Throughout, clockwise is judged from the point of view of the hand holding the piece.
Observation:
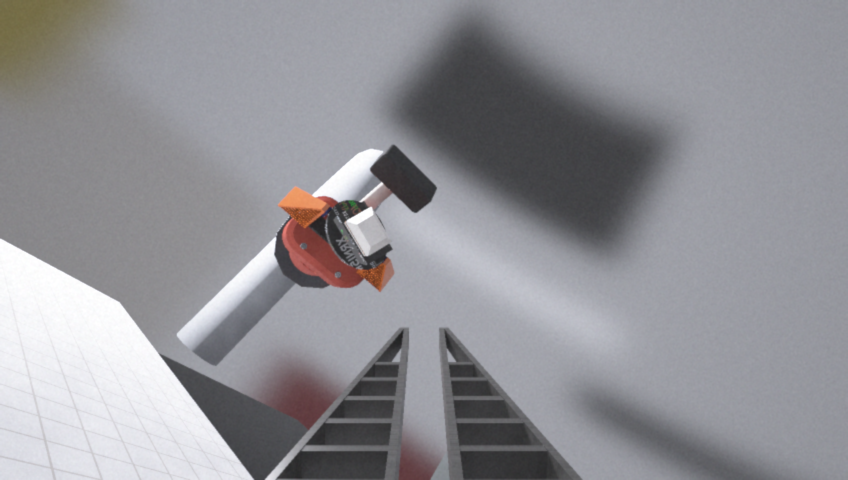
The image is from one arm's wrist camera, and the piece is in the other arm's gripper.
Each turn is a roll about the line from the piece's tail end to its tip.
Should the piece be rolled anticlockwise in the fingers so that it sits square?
No
